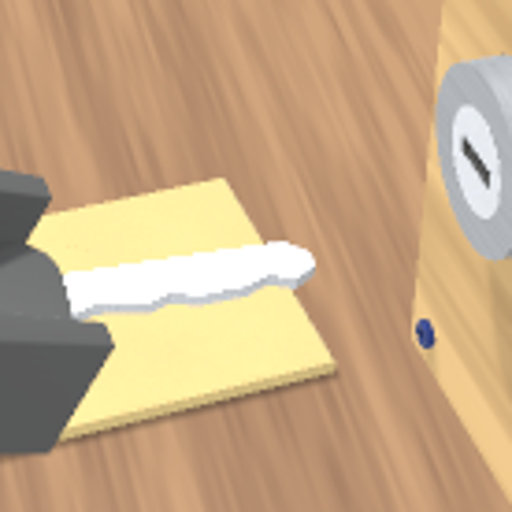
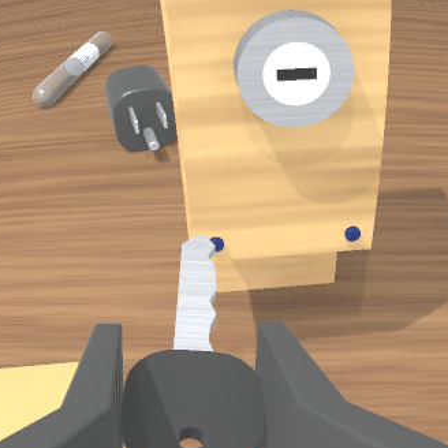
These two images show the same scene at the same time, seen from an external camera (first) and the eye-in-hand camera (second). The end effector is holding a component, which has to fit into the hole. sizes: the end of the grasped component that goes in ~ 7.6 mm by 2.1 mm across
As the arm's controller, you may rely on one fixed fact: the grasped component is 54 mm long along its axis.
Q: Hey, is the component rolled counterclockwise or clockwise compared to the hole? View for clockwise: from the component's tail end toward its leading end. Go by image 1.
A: Clockwise
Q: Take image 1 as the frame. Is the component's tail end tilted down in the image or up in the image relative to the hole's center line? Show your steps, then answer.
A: Leading end at (312, 264)
30 mm back along its center line: (83, 299)
If it were straight, that would be at (88, 310)
The difference has a component of 12.1 px up in the image
At about 7.94 px/mm, that's 12.1 / 7.94 = 1.5 mm
Its tail end leans asin(1.5 / 30) = 3° that way, so its leading end points down in the image
Final answer: Up
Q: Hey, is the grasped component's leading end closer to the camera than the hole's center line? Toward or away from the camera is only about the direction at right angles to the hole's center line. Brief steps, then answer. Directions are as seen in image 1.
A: Image 1: leading end at (312, 264), hole at (476, 161)
Image 2: leading end at (200, 240), hole at (296, 74)
Let g be the gap along the axis, d the offset away from image 1's camera, and s the offset downward in image 1
s ≈ 8.3 mm
In image 1 it looks 23.5 mm out along the axis: 0.93 g + 0.37 d - 0.01 s = 23.5
In image 2 it looks -33.6 mm across the axis (right is positive): -0.97 d + 0.24 s = -33.6
Solving: g = 10.8 mm, d = 36.7 mm
Final answer: No
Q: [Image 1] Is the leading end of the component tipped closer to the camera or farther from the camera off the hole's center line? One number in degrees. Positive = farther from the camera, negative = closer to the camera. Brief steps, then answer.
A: If it were straight, the component would be seen about 73° from end-on
It's seen about 77° from end-on
Its tail end leans 77 - 73 = 4° farther from the camera, so its leading end points closer to the camera
Final answer: -4
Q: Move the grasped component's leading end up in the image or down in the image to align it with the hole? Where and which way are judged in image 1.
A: Up
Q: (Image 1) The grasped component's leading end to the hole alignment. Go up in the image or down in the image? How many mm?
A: Up, 8.3 mm
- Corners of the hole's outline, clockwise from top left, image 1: (463, 133), (491, 173), (489, 190), (461, 150)
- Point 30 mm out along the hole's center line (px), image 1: (232, 209)
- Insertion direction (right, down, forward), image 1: [0.92, -0.18, 0.36]
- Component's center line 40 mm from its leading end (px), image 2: (193, 394)
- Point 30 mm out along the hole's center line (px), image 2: (336, 144)
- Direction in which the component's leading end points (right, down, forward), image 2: [0.11, -0.69, 0.71]
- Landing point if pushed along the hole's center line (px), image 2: (197, 211)
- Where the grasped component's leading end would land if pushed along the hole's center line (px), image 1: (388, 248)
